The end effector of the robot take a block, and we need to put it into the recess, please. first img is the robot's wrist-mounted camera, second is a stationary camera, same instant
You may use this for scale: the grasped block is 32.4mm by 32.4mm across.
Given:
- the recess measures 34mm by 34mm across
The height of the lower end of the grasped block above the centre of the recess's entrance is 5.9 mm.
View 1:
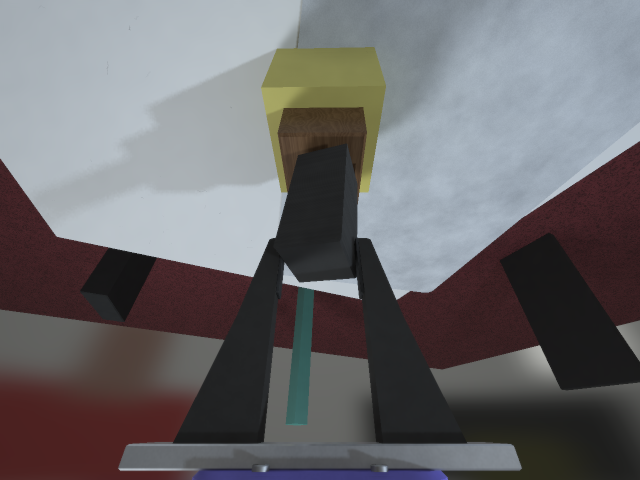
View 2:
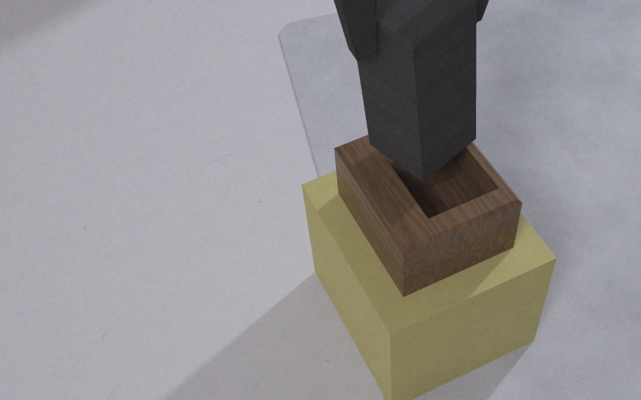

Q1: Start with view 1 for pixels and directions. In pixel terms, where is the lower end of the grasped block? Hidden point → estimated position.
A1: (329, 169)

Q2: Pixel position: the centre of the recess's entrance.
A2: (330, 182)

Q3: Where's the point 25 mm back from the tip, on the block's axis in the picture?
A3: (326, 193)

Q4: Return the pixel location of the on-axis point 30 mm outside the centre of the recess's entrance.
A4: (330, 212)

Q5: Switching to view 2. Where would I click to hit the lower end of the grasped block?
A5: (422, 142)

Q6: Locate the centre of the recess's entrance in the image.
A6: (443, 175)

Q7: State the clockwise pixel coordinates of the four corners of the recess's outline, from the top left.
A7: (389, 163), (457, 135), (499, 188), (428, 218)

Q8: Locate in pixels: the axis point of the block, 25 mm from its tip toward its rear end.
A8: (419, 102)

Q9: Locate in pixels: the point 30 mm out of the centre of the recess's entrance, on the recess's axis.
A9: (446, 128)

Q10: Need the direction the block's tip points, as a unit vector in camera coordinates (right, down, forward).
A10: [0.15, 0.60, 0.78]

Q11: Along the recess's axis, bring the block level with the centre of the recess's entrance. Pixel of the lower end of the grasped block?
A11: (422, 151)

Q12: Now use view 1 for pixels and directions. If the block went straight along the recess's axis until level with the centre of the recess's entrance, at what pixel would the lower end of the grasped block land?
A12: (329, 164)

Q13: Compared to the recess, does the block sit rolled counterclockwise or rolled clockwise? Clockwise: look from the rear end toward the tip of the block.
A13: Counterclockwise

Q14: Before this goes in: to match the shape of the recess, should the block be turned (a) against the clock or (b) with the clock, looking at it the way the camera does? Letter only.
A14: b

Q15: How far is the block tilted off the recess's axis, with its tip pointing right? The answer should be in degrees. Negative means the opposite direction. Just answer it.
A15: +3.8

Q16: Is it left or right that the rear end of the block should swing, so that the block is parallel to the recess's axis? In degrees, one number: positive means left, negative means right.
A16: -3.8

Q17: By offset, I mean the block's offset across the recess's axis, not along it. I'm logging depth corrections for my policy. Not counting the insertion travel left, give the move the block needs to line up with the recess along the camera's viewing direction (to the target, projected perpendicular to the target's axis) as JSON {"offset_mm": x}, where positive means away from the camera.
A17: {"offset_mm": 16.2}

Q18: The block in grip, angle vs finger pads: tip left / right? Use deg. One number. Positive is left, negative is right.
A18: -5.7

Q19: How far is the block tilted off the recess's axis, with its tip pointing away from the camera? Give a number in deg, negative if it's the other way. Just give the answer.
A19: +1.5

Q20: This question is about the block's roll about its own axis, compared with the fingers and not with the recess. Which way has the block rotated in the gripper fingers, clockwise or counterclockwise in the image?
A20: Counterclockwise

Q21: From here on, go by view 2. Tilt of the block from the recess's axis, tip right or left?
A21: Right
